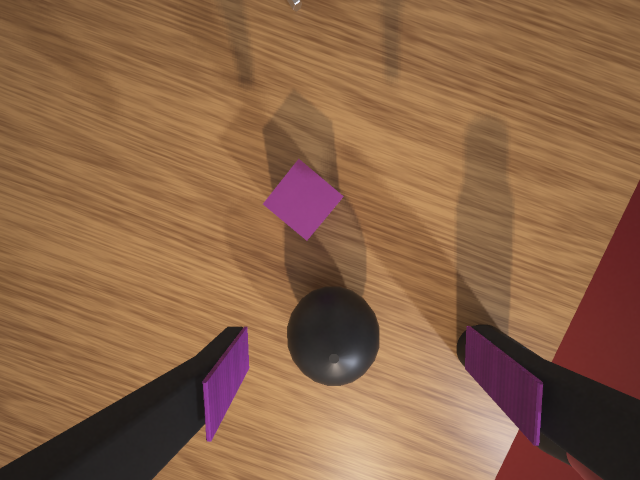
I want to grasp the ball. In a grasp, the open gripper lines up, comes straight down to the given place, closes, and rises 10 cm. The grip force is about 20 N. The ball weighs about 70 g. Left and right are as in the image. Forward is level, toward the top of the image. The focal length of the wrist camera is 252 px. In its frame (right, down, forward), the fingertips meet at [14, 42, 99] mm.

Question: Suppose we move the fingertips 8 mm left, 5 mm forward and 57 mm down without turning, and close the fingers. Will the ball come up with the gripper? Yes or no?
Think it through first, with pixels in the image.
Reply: Open fingertips: [264, 292] and [402, 291]
Their height above the table: 39 mm
Way in: clear.
The fingers overlap it by 13 mm from their tips.
They only catch its edge, so the first finger pushes it aside.
Answer: No

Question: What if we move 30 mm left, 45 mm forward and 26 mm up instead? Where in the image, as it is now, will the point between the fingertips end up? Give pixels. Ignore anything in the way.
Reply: [258, 239]

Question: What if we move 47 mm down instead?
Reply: [346, 305]

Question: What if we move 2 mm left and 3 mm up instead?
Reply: [351, 350]

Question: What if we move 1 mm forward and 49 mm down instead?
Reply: [346, 302]

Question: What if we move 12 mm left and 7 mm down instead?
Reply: [324, 338]

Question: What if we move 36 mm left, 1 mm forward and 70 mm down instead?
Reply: [289, 291]

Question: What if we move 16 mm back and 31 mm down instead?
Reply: [348, 345]

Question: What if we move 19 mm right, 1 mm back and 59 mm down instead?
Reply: [376, 300]
